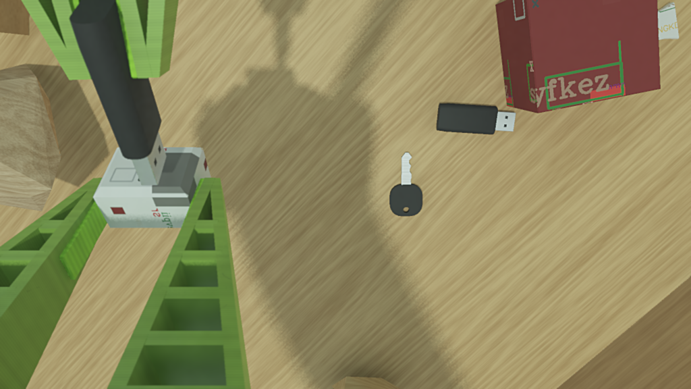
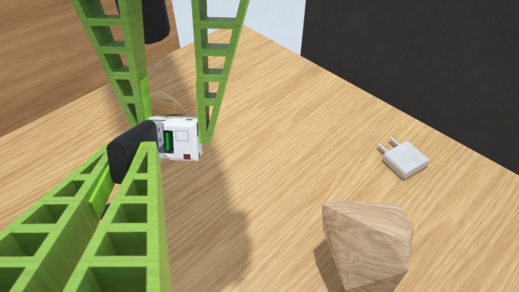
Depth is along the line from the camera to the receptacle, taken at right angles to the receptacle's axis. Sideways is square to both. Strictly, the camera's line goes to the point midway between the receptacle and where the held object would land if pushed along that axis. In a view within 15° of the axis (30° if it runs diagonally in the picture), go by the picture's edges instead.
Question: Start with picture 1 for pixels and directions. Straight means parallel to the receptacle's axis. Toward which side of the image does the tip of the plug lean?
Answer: Left
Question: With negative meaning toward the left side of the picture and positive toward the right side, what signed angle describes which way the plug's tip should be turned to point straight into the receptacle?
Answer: +2°
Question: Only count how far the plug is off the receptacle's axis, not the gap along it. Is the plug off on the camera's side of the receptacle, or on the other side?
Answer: the camera's side
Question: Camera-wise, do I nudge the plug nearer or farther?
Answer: farther
